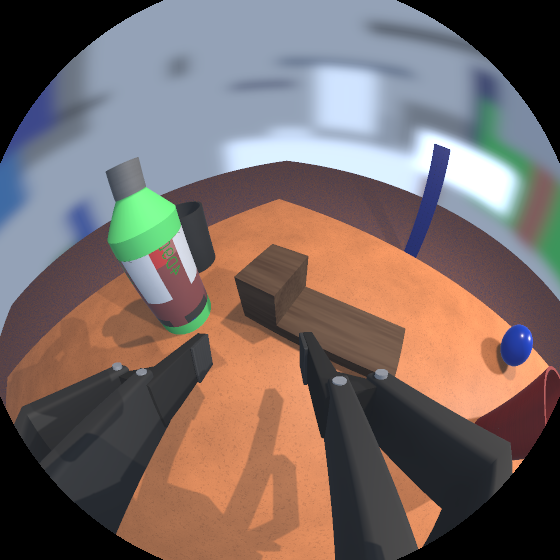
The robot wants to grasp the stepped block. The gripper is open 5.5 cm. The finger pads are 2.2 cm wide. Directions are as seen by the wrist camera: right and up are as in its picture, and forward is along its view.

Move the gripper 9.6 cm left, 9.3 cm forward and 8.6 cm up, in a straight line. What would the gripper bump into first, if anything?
The bottle

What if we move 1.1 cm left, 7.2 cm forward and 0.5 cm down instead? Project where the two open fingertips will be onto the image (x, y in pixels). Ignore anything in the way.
(225, 329) and (280, 328)

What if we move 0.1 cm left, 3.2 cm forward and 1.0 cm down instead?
(224, 347) and (293, 346)
